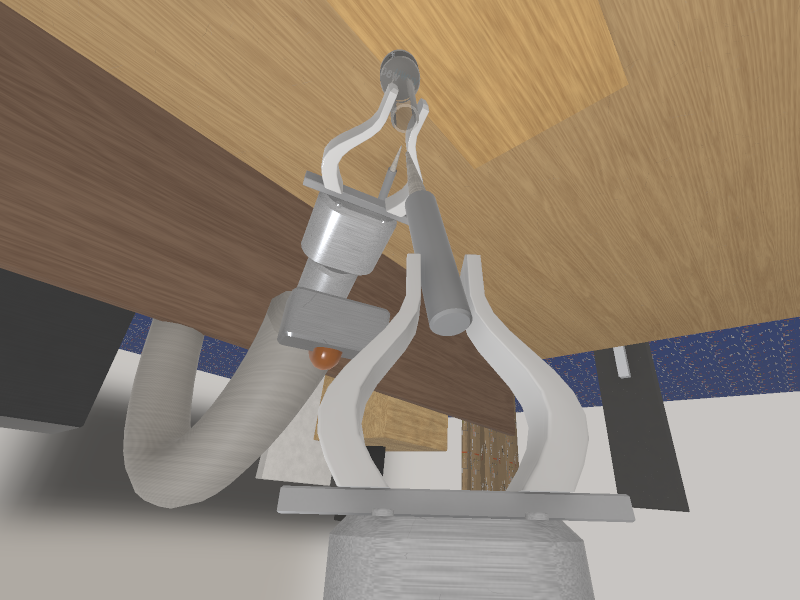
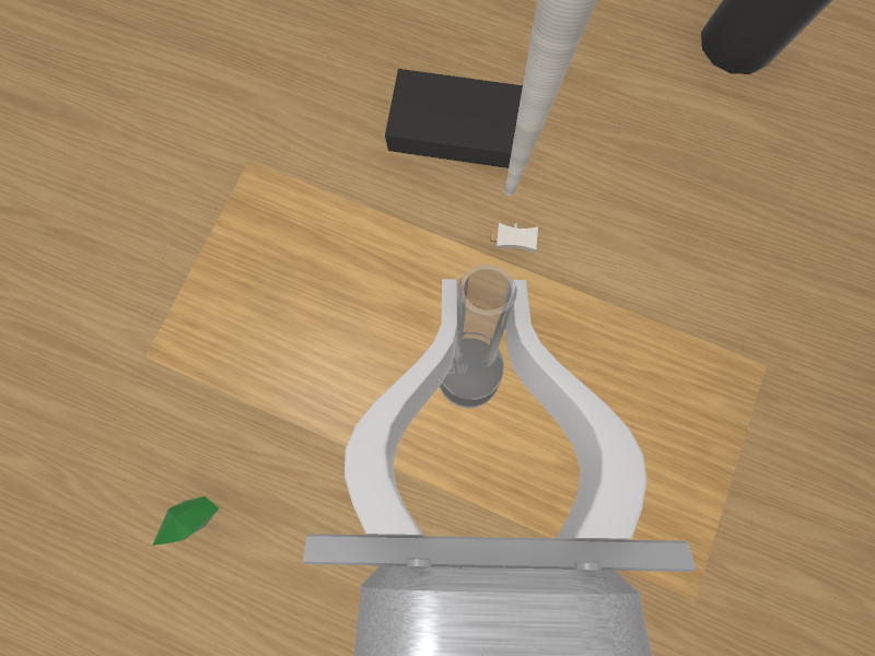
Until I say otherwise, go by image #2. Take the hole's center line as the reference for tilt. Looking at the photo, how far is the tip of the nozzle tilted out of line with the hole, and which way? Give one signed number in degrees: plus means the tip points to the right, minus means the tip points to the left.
-3.1°
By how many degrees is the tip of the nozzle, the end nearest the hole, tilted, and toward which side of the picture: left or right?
3.1° to the left
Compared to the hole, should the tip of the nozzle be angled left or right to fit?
Right.
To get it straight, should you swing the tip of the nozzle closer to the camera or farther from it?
farther
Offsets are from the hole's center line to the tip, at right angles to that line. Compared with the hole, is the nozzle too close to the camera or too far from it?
Too close
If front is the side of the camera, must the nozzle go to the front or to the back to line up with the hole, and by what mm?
To the back, 1.5 mm.
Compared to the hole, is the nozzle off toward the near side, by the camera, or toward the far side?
Toward the near side, 1.5 mm.
